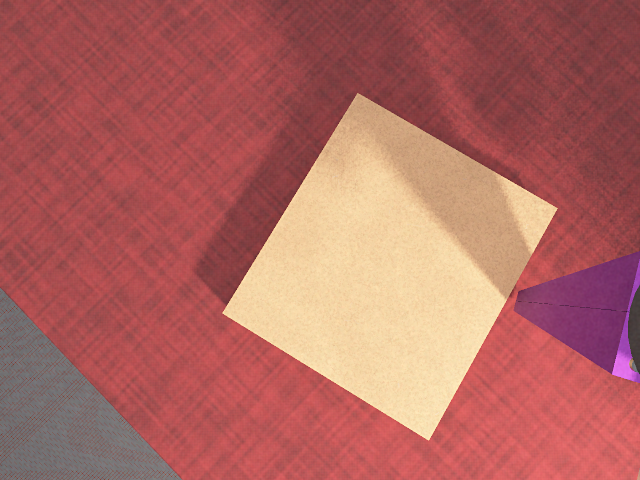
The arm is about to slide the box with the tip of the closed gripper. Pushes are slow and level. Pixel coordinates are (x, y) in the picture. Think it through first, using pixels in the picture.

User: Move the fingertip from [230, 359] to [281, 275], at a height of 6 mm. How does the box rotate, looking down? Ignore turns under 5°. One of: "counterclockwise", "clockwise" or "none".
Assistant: Center of mass: [388, 260]
Looking along the push, its line passes 54 mm left of the center of mass.
Pushing on the left turns it clockwise.
Answer: clockwise
